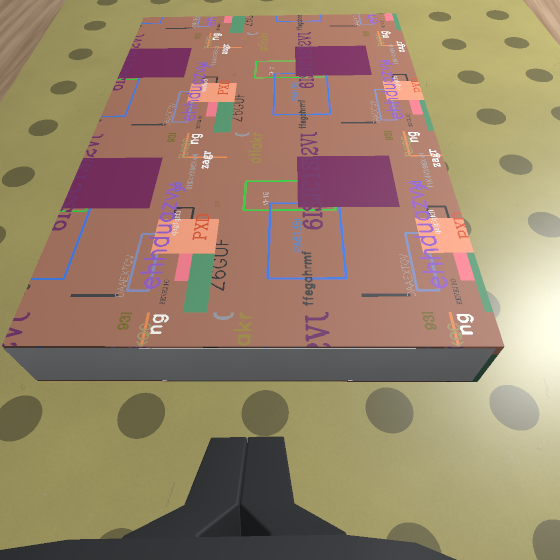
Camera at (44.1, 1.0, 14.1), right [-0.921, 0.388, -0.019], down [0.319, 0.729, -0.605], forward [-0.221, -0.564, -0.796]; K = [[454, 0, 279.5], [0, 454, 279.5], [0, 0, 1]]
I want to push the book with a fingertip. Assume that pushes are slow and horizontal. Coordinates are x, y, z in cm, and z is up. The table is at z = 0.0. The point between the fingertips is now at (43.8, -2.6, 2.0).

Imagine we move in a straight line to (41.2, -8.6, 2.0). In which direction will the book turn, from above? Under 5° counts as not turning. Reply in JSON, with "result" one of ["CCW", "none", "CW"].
{"result": "none"}

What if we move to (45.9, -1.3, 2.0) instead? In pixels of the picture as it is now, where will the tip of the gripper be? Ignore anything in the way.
(179, 551)
